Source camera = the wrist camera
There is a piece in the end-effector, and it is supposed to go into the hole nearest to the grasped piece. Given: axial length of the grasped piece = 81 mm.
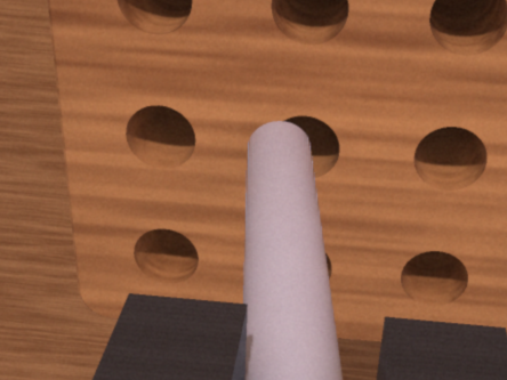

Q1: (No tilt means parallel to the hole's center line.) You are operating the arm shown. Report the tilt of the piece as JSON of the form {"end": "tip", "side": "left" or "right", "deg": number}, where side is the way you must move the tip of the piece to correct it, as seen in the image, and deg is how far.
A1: {"end": "tip", "side": "right", "deg": 8}

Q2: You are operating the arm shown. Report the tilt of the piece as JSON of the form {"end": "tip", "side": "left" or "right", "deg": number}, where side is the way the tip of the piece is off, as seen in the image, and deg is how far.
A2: {"end": "tip", "side": "left", "deg": 8}

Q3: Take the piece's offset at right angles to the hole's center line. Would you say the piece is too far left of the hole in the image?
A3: Yes

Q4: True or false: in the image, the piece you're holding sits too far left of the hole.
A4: True
